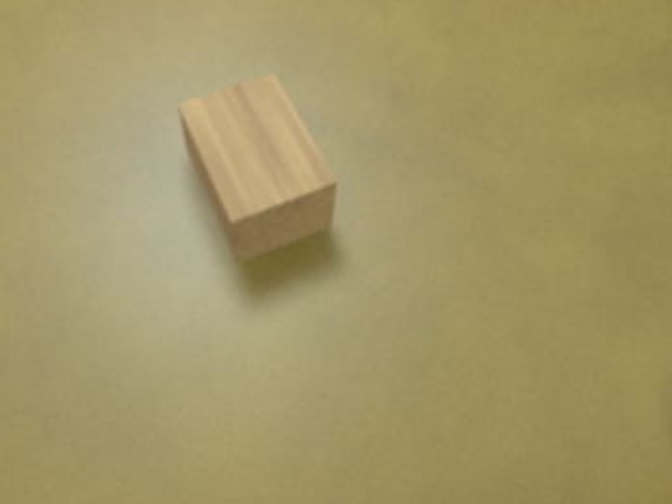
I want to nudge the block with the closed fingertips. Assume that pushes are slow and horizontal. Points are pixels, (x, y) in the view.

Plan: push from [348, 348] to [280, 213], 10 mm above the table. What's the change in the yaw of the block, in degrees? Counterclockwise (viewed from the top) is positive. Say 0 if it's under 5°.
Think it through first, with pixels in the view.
In the view, it goes mostly up.
The center of mass is at [255, 164].
The push's line passes through the center of mass.
Pushing up, through the center of mass, slides it with almost no turn.
Answer: 0
